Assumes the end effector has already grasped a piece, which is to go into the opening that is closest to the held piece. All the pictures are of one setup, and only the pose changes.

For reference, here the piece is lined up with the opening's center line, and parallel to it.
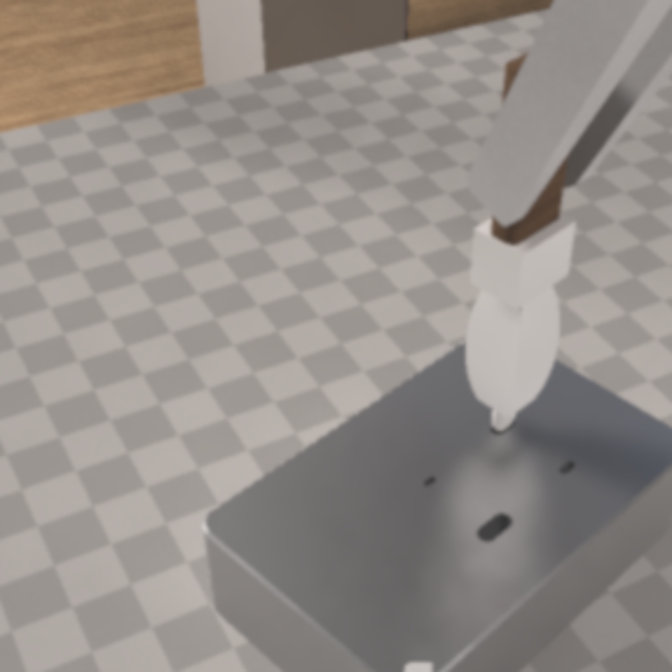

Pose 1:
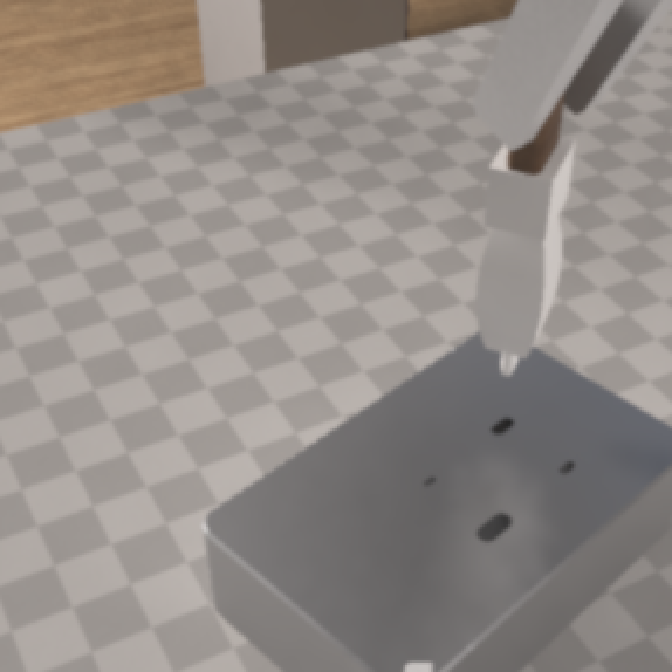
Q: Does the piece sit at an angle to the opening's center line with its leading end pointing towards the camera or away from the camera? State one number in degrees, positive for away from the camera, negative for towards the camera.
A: 0

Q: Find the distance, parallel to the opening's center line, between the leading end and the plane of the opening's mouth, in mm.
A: 10 mm

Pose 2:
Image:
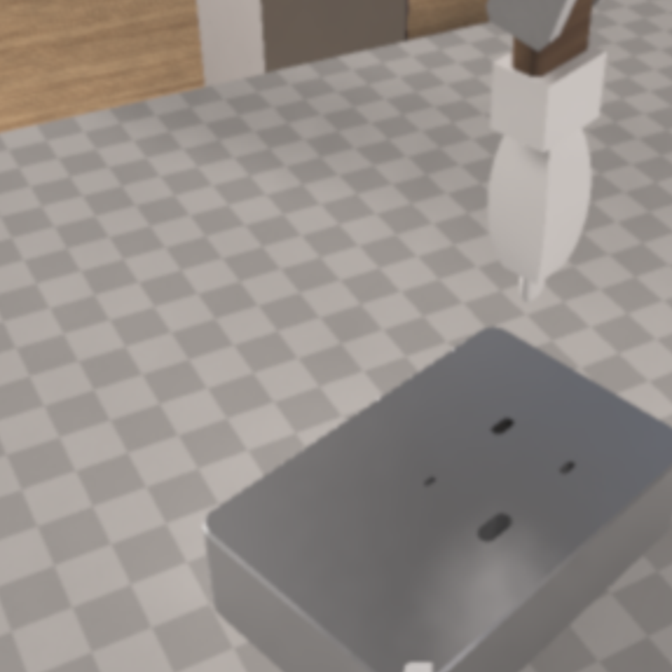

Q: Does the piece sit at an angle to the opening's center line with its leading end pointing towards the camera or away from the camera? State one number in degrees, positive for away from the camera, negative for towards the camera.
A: 3

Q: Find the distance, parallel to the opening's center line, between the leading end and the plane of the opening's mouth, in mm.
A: 25 mm
